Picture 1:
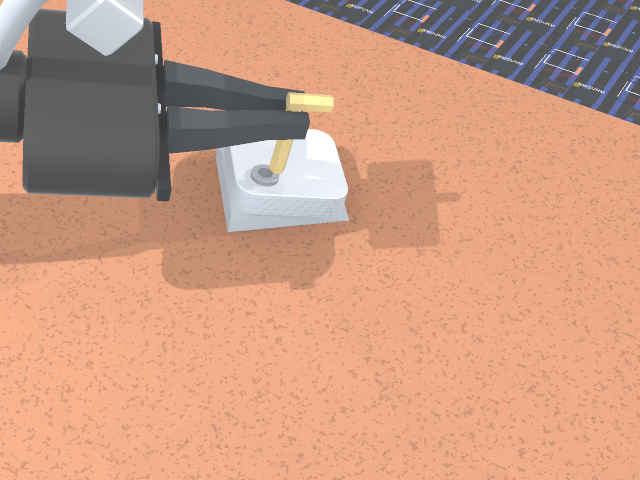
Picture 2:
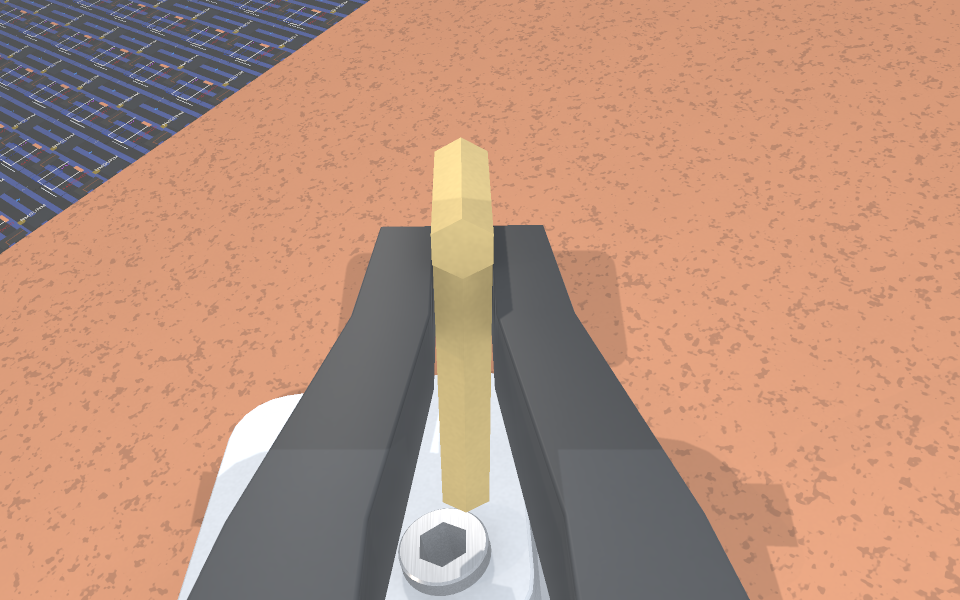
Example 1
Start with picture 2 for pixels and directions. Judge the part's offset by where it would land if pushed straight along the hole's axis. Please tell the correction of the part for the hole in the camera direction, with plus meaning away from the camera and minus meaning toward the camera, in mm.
-2.7 mm
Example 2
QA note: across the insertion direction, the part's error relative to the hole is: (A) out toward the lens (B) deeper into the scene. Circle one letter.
B
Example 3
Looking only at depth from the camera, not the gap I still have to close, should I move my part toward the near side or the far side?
Toward the near side.
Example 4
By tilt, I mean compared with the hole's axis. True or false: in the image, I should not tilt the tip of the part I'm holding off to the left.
True
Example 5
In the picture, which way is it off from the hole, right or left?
right
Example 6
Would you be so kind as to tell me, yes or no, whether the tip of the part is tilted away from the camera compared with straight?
Yes
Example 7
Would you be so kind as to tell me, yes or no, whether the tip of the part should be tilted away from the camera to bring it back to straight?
No
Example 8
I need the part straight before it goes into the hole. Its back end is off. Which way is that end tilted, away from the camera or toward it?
Toward the camera.
